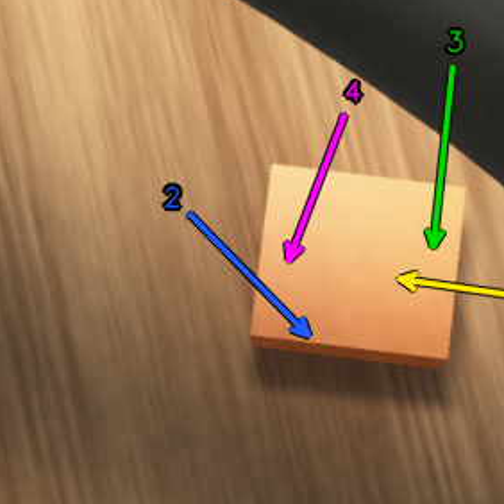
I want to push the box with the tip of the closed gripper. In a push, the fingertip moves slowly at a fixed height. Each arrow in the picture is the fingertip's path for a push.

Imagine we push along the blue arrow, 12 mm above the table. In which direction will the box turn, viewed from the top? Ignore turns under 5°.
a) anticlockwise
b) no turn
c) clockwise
a
